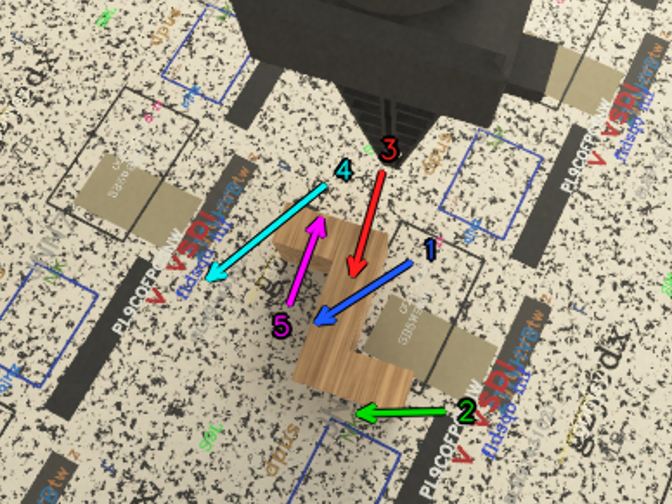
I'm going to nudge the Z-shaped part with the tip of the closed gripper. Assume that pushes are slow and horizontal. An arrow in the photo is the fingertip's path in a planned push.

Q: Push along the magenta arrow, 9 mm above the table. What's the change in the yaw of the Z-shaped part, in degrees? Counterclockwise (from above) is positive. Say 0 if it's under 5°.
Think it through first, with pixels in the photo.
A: The push goes from (289, 303) to (320, 219).
In the photo, it goes mostly up.
The center of mass is at (343, 311).
The push's line passes left of the center of mass.
Pushing up, left of the center of mass, turns it clockwise.
Answer: -16
